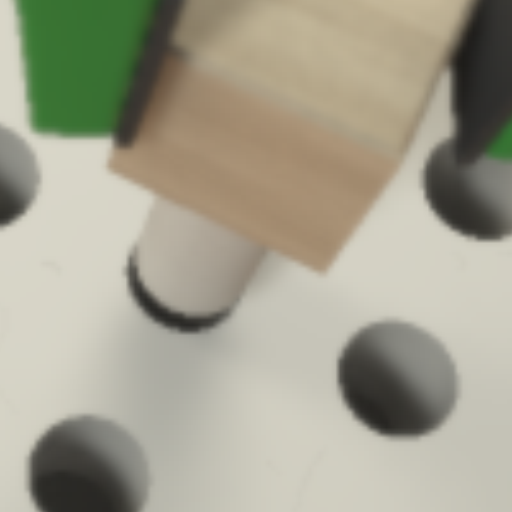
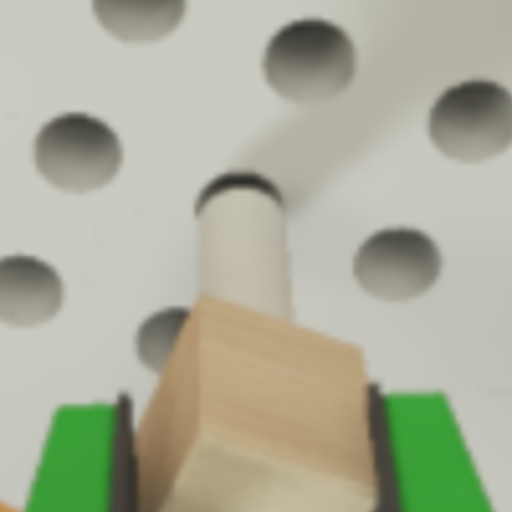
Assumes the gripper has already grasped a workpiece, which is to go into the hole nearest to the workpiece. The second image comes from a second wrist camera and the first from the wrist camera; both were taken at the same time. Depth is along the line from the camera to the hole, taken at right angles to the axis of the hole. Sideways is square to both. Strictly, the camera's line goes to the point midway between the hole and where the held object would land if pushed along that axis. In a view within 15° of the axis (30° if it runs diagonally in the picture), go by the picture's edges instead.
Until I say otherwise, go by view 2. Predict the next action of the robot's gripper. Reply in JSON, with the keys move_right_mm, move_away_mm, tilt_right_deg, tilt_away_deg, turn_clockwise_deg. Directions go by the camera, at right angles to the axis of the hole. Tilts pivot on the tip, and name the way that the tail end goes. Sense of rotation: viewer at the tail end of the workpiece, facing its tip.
{"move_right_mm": -0.1, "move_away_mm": 0.1, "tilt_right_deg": 0, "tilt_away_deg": 0, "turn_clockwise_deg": 0}
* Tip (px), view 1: [194, 258]
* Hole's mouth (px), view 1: [185, 274]
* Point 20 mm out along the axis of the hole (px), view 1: [226, 192]
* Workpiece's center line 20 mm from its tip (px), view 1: [236, 172]
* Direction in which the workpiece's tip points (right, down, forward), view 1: [-0.01, 0.40, 0.92]
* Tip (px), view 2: [241, 228]
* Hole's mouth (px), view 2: [239, 210]
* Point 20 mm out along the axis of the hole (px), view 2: [244, 308]
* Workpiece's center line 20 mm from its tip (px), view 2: [245, 331]
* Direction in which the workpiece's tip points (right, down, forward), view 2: [0.05, -0.51, 0.86]
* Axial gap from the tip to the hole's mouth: 4.1 mm
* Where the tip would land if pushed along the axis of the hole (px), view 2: [240, 209]
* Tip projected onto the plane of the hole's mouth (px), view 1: [186, 274]
